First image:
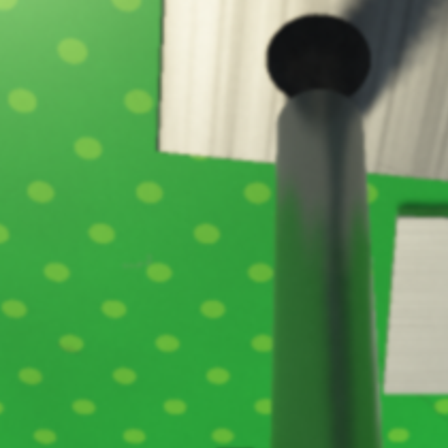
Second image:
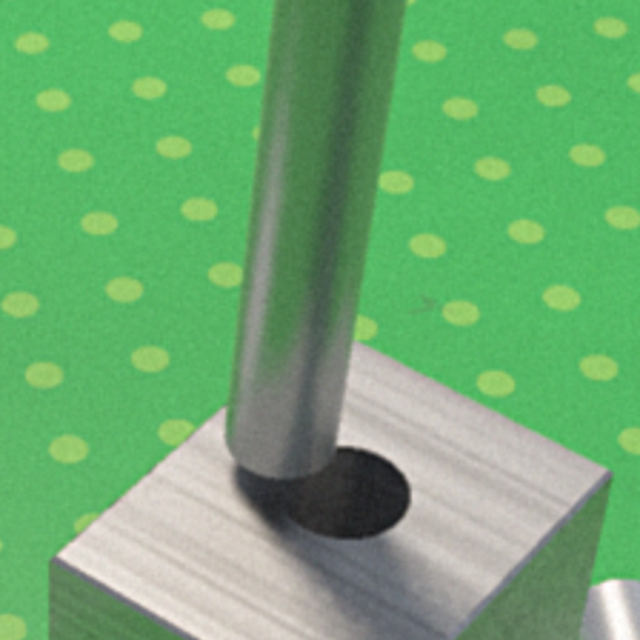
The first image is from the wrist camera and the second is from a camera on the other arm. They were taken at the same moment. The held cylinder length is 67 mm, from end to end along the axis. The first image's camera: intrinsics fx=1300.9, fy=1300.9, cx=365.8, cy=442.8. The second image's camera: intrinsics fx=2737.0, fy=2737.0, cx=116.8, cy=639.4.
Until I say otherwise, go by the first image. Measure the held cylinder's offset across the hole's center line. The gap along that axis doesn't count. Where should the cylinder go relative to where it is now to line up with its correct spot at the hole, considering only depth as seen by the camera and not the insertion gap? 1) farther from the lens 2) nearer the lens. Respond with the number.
2

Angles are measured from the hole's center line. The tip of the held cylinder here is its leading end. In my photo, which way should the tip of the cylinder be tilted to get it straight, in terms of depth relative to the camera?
Toward the camera

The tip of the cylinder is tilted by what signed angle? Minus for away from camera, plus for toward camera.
-2°
